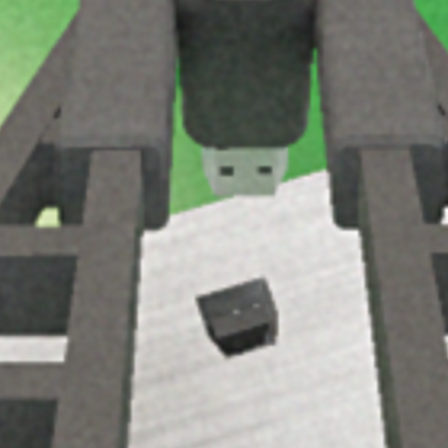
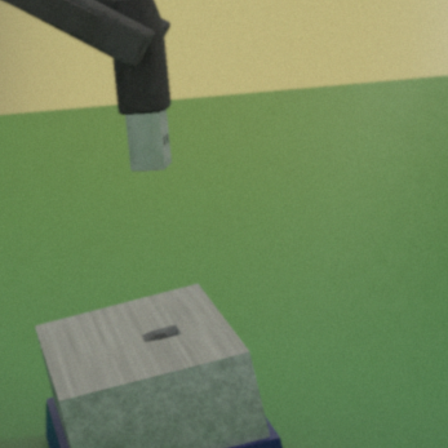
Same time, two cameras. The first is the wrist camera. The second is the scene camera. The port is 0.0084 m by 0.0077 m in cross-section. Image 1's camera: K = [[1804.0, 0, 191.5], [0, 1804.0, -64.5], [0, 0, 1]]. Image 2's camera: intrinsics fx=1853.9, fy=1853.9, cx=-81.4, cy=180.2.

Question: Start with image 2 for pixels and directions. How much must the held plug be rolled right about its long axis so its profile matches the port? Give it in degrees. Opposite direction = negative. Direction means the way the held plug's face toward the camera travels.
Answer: +18
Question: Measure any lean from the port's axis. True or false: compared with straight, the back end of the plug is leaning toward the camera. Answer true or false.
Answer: false
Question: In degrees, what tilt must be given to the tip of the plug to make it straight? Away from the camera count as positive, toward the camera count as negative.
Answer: +2°
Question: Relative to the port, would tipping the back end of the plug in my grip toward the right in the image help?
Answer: No
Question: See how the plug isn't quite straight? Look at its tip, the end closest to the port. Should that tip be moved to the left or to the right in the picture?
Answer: Right
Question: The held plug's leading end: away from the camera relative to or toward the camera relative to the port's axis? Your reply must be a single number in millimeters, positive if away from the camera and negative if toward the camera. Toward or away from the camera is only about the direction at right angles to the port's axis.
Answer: +0.6
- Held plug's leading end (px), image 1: (244, 162)
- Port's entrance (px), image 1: (240, 318)
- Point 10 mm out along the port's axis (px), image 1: (247, 294)
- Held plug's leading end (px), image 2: (151, 167)
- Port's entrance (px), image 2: (161, 333)
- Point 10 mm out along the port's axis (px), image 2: (149, 288)
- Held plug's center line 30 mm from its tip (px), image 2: (136, 23)
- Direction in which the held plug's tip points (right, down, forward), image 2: [0.12, 0.98, 0.14]
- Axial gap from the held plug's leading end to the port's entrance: 34.8 mm
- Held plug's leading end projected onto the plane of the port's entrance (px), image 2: (189, 326)
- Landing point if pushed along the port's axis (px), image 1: (223, 266)
